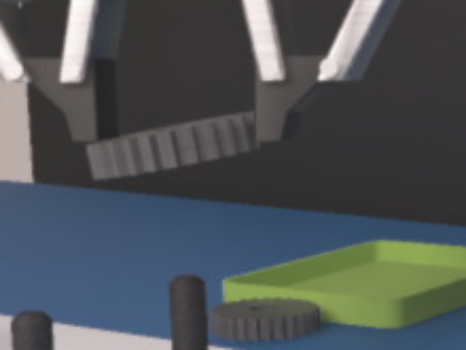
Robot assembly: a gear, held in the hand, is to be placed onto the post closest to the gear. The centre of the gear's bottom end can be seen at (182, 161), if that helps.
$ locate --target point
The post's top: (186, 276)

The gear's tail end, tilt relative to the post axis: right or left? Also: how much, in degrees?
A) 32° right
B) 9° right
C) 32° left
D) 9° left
D
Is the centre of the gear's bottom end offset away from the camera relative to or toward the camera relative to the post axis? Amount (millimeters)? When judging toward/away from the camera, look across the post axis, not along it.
Unclear from this view: somewhere between 8.0 mm toward and 6.0 mm away. A closer look or another angle would help.
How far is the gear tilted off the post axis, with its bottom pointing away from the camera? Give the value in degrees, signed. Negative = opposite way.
-3
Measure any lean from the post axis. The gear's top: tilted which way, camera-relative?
Away from the camera.
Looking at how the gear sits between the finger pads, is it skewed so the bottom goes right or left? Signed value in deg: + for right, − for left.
10
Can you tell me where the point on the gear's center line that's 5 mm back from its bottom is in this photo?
(178, 142)
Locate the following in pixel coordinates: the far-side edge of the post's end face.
(186, 274)
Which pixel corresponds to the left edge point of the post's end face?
(175, 277)
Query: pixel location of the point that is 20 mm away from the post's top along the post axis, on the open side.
(182, 201)
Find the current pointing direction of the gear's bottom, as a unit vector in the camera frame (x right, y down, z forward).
[0.19, 0.97, 0.16]
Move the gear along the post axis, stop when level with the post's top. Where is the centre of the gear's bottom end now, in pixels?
(188, 275)
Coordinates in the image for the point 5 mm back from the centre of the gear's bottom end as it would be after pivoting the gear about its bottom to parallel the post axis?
(182, 141)
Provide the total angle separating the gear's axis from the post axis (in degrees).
10
